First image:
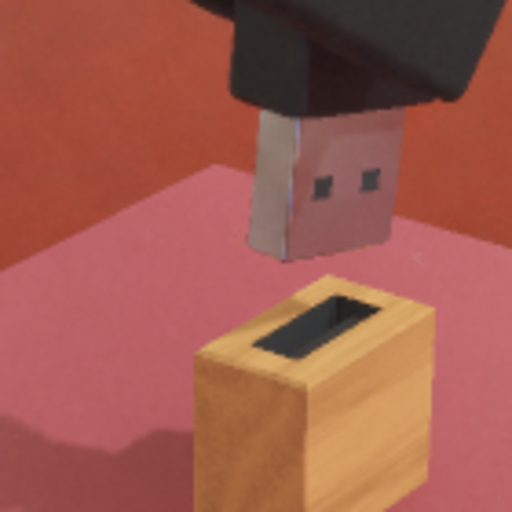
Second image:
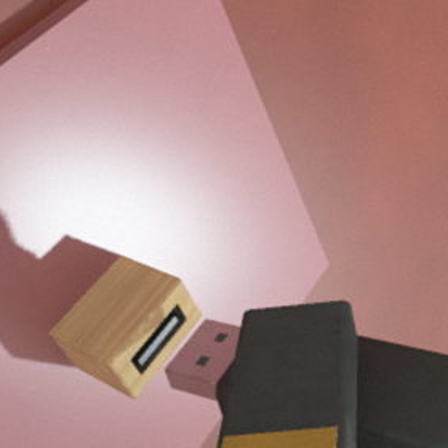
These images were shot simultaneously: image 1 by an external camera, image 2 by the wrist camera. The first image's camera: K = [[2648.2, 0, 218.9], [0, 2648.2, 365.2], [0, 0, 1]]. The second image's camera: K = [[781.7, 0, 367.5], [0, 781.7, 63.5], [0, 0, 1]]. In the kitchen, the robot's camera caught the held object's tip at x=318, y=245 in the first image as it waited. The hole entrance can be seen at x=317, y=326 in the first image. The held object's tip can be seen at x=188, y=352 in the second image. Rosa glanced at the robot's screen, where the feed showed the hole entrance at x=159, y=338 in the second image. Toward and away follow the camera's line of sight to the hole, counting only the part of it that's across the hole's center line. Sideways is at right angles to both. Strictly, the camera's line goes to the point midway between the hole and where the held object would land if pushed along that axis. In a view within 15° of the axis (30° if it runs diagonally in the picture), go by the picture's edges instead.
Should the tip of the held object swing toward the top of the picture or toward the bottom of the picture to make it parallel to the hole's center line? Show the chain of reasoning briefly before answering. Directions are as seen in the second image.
Tip at x=188, y=352
30 mm back along its center line: x=343, y=391
If it were straight, that would be at x=329, y=419
The difference has a component of 31.1 px toward the top of the picture
At about 7.11 px/mm, that's 31.1 / 7.11 = 4.4 mm
Its back end leans asin(4.4 / 30) = 8° that way, so its tip points toward the bottom of the picture
=> Up

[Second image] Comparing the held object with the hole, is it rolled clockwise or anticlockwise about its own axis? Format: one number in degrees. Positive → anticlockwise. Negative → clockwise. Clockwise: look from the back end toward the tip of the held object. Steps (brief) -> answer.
Across its tip, its midline runs from x=166, y=379 to x=208, y=327
Matched to the hole, that would run from x=168, y=383 to x=206, y=322
So it's rolled about 11° clockwise
=> -11

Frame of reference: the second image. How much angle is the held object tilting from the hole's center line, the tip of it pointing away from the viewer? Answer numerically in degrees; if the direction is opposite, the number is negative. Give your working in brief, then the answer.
If it were straight, the held object would be seen about 51° from end-on
It's seen about 55° from end-on
Its back end leans 55 - 51 = 4° away from the viewer, so its tip points toward the viewer
=> -4
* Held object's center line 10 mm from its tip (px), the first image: x=332, y=123
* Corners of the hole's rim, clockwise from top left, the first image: x=248, y=345, x=335, y=293, x=384, y=308, x=297, y=361
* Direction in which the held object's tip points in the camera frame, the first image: [-0.10, 0.94, 0.33]
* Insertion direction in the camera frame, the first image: [0.00, 0.89, 0.45]
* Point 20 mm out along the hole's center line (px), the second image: x=244, y=379
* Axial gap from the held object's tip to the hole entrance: 7.1 mm
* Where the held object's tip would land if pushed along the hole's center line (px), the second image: x=159, y=338
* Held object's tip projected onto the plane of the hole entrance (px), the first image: x=316, y=326
